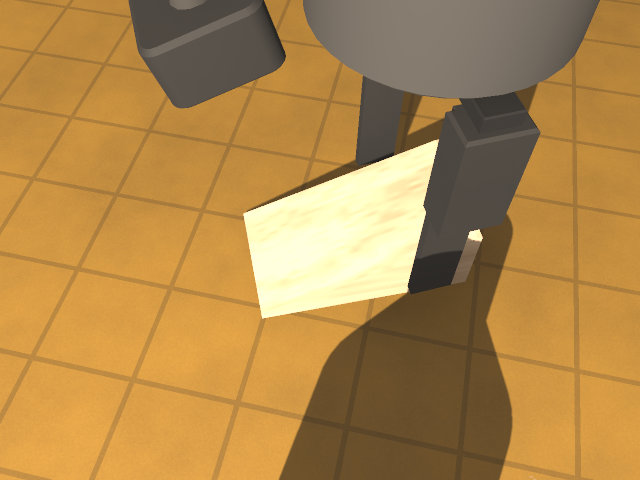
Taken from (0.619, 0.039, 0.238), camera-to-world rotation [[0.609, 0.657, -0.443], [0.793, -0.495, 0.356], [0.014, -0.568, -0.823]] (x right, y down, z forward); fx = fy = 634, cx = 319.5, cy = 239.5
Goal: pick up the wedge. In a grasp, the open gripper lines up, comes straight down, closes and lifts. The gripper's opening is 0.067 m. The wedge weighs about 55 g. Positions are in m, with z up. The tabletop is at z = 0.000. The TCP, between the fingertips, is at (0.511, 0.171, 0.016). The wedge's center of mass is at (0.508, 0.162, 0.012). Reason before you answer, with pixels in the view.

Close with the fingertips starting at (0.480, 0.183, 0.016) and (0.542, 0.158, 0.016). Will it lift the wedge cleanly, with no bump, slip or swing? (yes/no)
Open fingertips: (375, 162) and (427, 281)
Their height above the table: 0.016 m
Way in: clear.
The fingers overlap it by 0.014 m from their tips.
Width at the pads: 0.054 m
Once gripped, the pads press on it head-on.
Weight: about 55 g
Center of mass: (380, 229), 0.009 m horizontally from the middle of where it's gripped
The pads can hold that.
Answer: yes
